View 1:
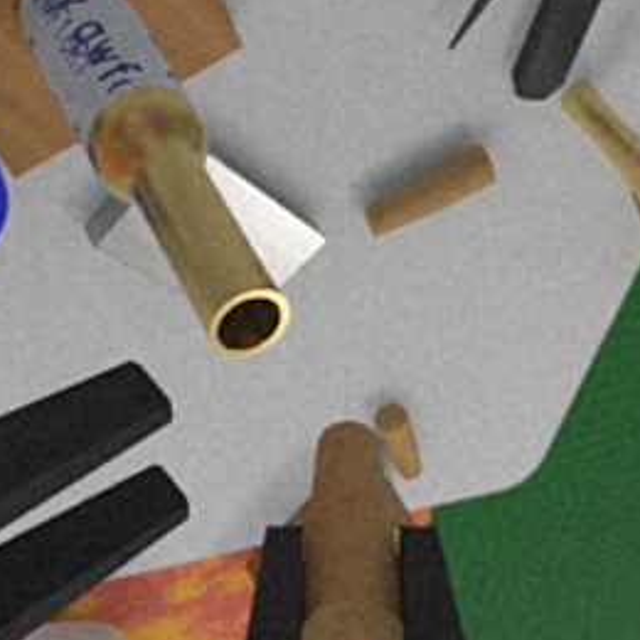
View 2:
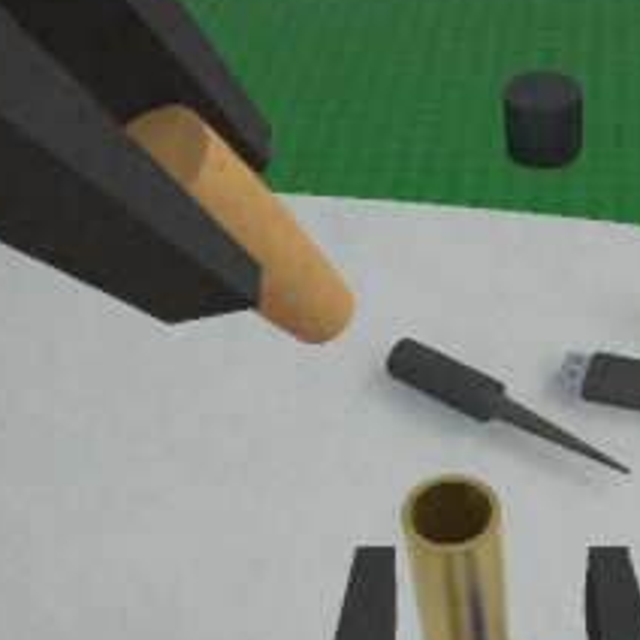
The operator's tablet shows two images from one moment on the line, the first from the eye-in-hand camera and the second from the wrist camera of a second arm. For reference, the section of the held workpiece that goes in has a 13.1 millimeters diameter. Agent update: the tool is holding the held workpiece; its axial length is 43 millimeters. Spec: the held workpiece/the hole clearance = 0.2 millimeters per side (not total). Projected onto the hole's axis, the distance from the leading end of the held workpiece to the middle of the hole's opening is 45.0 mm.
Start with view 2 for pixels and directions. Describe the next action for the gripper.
Swing the held workpiece's rear end 19° to the right and 21° further from the camera, pivoting on its tip. Shift the held workpiece 0.0142 m to the right and 0.0023 m nearer to the camera. Then push it straight in.
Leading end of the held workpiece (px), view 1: (348, 446)
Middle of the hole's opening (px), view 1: (249, 324)
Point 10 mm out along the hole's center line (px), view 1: (269, 360)
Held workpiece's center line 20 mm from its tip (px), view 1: (350, 526)
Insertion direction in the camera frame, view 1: [-0.41, -0.76, 0.50]
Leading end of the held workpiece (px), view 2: (320, 310)
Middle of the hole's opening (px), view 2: (450, 512)
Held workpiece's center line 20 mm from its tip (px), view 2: (251, 248)
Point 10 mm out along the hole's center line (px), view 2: (446, 472)
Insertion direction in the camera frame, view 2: [0.07, 0.58, 0.81]
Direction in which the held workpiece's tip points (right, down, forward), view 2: [0.32, 0.18, 0.93]
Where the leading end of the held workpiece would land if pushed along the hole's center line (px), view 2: (363, 515)
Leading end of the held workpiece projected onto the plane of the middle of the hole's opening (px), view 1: (244, 267)
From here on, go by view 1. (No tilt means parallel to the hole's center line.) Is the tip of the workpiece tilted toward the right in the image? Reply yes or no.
yes
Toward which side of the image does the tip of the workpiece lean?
Right
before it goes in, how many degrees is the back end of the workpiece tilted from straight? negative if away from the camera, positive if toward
+22°
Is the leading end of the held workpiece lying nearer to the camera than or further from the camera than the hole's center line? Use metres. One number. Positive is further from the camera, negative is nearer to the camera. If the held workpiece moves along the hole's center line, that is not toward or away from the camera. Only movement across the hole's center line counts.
-0.0137
